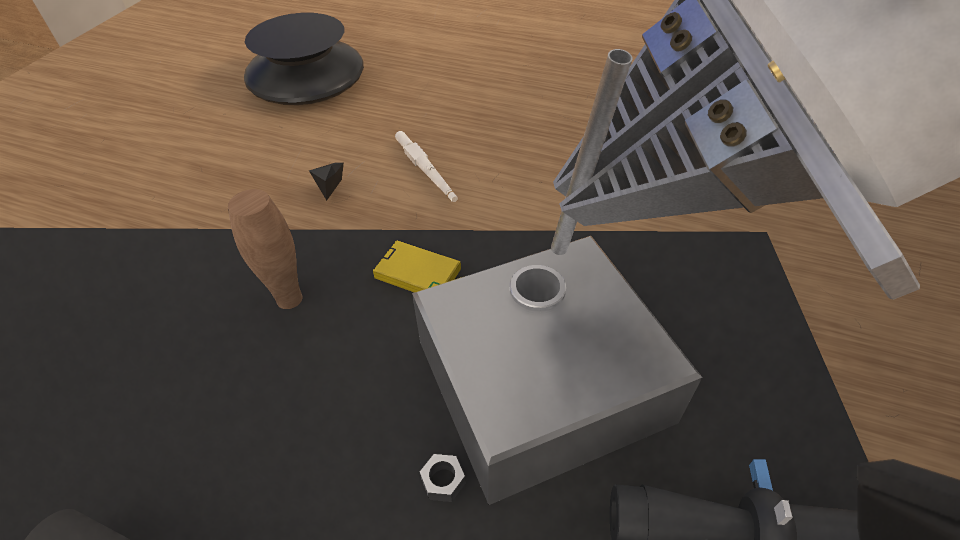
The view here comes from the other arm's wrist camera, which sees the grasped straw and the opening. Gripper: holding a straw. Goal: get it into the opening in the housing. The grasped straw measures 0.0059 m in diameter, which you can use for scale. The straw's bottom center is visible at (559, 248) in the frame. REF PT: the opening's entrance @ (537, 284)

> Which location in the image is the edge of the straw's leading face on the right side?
(567, 249)
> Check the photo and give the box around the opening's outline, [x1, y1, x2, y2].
[515, 268, 560, 302]
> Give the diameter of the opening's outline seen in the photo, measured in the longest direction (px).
44
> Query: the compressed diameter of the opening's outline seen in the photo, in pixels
33
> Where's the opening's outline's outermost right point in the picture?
(560, 287)
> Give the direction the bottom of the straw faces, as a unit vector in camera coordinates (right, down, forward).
[-0.07, 0.55, 0.83]
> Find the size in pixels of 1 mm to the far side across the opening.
2.1
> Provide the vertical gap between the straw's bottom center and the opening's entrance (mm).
9
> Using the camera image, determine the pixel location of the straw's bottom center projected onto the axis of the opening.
(539, 267)
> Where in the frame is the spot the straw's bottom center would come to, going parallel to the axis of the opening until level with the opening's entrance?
(557, 265)
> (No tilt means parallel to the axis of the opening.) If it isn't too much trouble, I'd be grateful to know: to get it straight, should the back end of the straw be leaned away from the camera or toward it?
Away
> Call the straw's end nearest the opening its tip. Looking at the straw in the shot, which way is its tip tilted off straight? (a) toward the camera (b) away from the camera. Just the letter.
b
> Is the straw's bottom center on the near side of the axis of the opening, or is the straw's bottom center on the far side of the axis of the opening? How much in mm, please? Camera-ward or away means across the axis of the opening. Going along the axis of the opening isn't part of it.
10 mm to the far side
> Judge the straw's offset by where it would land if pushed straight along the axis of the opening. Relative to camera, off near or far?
Far
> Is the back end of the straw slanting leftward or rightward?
It slants rightward.
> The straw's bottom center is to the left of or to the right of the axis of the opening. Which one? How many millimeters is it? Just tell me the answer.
6 mm right
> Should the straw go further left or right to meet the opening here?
left
